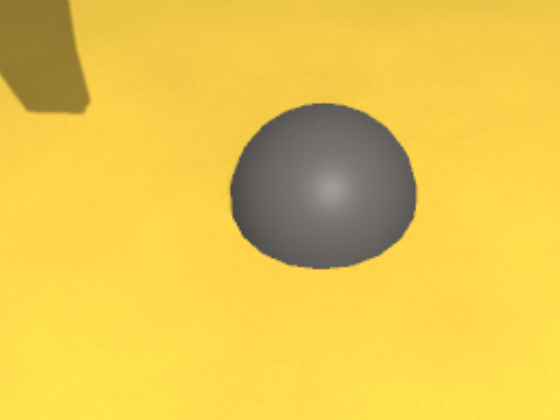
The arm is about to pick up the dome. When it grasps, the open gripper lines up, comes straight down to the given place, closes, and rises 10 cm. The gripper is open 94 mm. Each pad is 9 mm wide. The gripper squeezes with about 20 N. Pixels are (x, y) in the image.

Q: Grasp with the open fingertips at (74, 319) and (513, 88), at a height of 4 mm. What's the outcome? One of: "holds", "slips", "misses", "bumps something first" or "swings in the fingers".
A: holds
